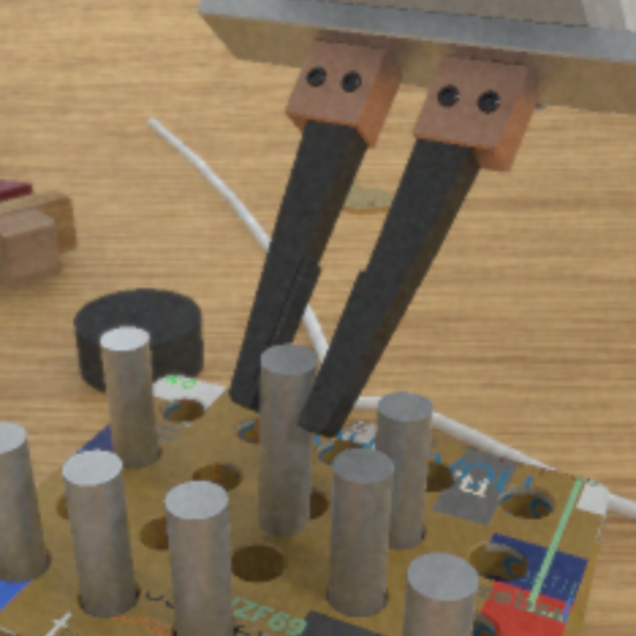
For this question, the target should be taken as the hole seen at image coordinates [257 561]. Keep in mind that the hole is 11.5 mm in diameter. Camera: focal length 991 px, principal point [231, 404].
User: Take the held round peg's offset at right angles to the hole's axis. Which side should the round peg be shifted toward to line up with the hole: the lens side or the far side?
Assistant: the lens side
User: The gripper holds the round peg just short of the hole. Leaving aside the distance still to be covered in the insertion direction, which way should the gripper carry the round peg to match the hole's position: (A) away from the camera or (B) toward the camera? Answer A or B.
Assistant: B
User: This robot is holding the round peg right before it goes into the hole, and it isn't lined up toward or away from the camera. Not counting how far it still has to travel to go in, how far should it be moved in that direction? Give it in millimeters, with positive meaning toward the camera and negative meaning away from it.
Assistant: +10 mm
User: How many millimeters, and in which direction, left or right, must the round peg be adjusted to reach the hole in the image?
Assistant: 5 mm, left
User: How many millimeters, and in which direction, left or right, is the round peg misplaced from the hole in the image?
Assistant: 5 mm, right
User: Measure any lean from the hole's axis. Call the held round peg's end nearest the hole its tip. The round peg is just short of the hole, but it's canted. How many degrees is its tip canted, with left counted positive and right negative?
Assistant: +2°
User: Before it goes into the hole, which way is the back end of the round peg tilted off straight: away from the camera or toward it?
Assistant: The back end is tilted 3° toward the camera.
